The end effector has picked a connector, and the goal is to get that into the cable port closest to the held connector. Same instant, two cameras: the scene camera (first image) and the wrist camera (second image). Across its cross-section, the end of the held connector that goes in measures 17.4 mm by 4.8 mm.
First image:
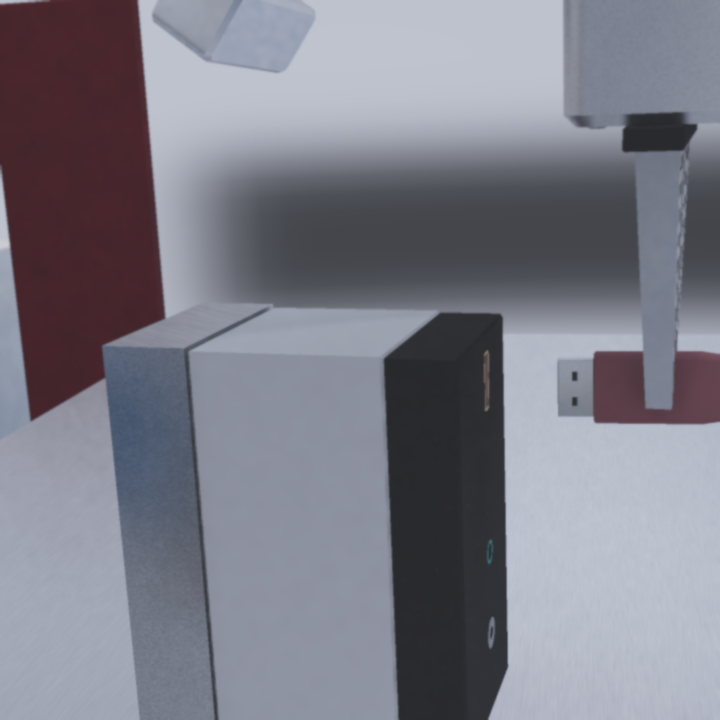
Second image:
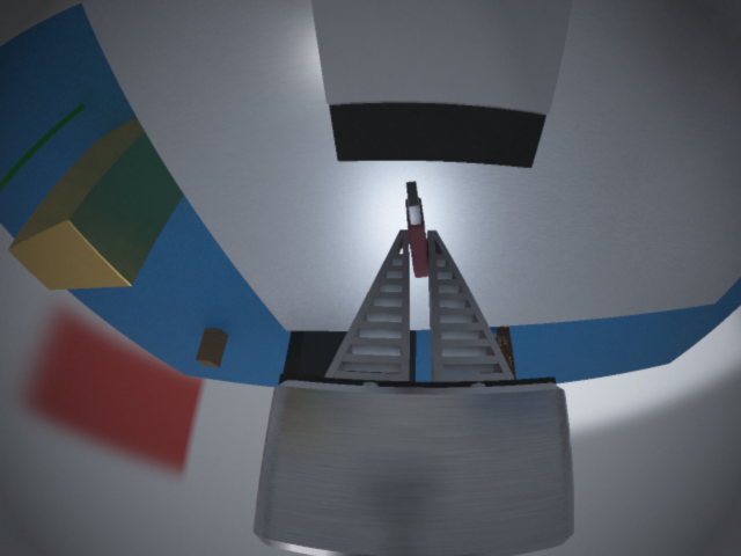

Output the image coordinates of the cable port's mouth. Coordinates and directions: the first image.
(486, 380)
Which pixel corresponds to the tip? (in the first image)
(557, 387)
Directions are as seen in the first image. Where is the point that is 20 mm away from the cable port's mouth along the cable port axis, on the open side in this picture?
(549, 383)
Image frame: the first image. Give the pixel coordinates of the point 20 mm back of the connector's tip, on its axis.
(626, 387)
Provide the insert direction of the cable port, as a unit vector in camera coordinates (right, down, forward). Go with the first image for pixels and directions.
[-0.95, -0.03, 0.31]
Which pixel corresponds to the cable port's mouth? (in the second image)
(445, 141)
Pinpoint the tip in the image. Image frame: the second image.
(412, 193)
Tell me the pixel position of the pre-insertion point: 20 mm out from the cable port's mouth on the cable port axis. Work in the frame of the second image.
(441, 182)
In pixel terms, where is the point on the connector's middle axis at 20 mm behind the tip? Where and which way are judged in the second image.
(416, 226)
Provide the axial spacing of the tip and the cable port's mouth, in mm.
24.3
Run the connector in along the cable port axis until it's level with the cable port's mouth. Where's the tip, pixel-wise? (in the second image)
(413, 143)
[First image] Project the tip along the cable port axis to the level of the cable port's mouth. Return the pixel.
(478, 384)
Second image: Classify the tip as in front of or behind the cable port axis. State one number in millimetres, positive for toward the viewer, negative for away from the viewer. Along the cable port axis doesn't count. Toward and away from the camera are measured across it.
+3.4
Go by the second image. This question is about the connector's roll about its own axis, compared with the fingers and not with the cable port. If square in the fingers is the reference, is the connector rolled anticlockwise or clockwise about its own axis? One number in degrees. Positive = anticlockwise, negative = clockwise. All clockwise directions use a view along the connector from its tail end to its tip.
-3
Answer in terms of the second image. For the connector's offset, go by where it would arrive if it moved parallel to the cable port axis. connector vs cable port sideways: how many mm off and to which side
12.0 mm, left
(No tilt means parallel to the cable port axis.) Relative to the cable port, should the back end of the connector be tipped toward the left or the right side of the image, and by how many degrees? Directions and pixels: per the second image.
Toward the left side, 7 degrees
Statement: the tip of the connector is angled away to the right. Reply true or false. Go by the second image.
false
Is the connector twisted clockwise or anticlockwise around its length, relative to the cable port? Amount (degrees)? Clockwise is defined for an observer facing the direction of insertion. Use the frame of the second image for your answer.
3° clockwise
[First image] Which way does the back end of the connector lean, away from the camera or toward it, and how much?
Away from the camera, 7 degrees.
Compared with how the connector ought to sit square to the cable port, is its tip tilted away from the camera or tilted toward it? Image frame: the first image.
Toward it
